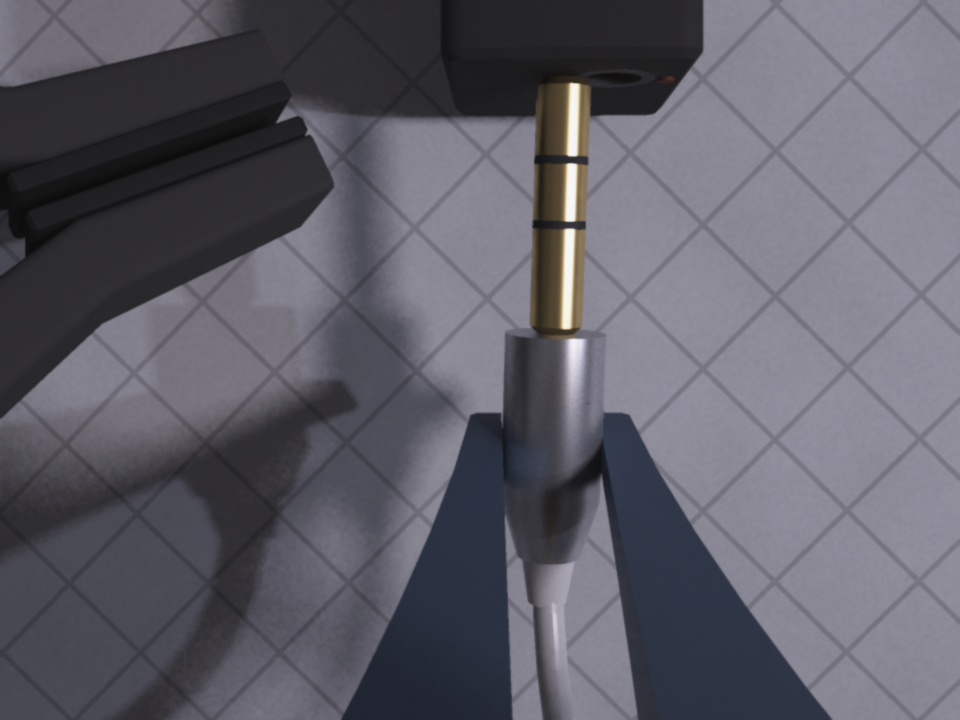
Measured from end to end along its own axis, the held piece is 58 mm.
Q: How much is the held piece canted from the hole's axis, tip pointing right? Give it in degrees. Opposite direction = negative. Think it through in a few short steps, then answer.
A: Tip at (564, 78)
50 mm back along its center line: (550, 495)
If it were straight, that would be at (562, 503)
The difference has a component of 13.5 px left
At about 8.3 px/mm, that's 13.5 / 8.3 = 1.6 mm
Its rear end leans asin(1.6 / 50) = 2° that way, so its tip points right
Answer: 2

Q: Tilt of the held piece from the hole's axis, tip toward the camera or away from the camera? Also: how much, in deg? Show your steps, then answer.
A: If it were straight, the held piece would be seen about 79° from end-on
It's seen about 84° from end-on
Its rear end leans 84 - 79 = 5° away from the camera, so its tip points toward the camera
Answer: toward, 5°

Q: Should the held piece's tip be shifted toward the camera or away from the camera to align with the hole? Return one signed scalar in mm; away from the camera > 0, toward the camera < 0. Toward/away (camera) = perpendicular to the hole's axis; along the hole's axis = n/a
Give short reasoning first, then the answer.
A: Tip at (564, 78), hole at (612, 78)
Gap along the axis ≈ 0.4 mm
Pushed straight in, it lands at (564, 74)
Its miss has a component of 4.6 px toward the camera
Scale that way ≈ 1.75 px/mm
Offset = 4.6 / 1.75 = 2.6 mm
Answer: 2.6
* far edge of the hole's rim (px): (611, 84)
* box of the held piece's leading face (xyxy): [545, 75, 583, 80]
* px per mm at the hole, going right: 8.5
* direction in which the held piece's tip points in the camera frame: [0.02, -0.99, -0.14]
